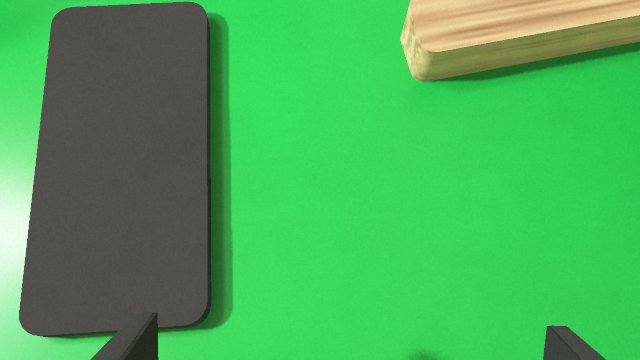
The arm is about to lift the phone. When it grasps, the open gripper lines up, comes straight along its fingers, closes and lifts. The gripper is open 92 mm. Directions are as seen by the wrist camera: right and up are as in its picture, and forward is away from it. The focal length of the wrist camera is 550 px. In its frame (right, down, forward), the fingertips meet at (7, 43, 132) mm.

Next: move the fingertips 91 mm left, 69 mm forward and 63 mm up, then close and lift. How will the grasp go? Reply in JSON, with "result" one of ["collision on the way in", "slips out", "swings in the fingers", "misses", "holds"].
{"result": "misses"}

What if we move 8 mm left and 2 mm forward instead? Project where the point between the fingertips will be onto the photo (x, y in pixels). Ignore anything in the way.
(316, 355)
